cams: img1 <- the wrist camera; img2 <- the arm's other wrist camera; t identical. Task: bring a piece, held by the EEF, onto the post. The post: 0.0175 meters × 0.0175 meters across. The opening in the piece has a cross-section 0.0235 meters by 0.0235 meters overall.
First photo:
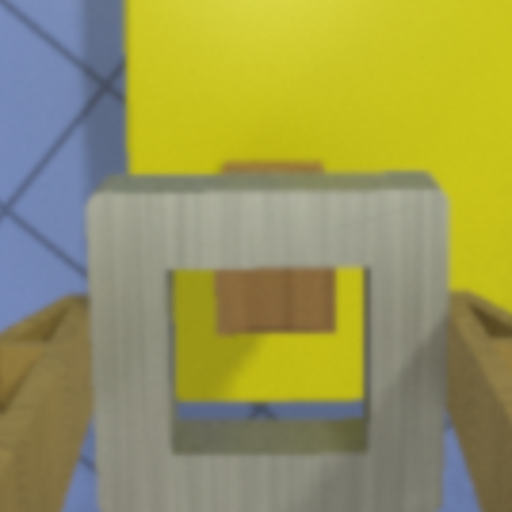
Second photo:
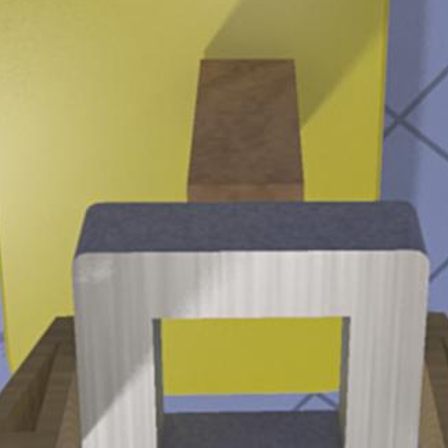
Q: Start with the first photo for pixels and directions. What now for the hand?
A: It's lined up and straight, so push it straight on.
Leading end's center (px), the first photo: [269, 333]
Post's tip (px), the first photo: [275, 280]
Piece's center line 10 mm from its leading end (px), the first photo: [269, 358]
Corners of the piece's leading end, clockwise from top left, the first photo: [98, 173], [436, 170], [431, 478], [109, 481]
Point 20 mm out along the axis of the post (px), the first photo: [276, 320]
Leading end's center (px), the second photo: [252, 338]
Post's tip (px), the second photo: [245, 241]
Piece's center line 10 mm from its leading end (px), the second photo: [251, 388]
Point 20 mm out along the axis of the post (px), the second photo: [244, 321]
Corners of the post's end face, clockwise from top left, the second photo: [197, 200], [293, 200], [291, 281], [199, 282]
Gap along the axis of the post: 24.3 mm
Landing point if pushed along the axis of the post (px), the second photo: [252, 239]
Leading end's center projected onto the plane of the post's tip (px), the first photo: [268, 282]
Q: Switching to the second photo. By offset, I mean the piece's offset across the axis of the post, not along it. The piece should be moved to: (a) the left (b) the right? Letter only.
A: a
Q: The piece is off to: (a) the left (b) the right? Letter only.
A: b
